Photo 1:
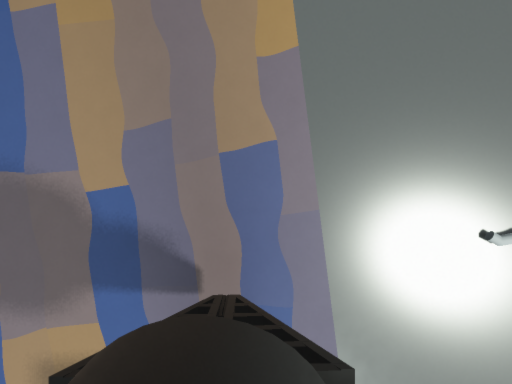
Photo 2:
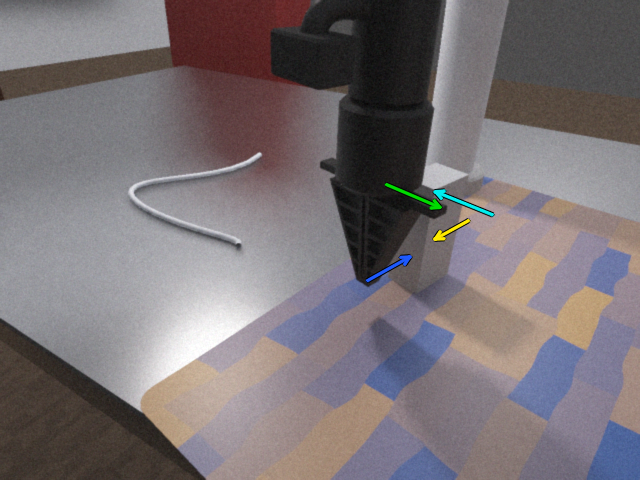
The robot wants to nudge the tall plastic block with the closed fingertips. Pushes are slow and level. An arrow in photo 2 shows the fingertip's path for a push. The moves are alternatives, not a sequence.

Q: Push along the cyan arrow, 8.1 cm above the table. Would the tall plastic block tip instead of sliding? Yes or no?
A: Yes

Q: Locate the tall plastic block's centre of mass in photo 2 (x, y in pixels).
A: (426, 228)

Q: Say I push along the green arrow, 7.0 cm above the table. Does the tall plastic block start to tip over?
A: Yes.
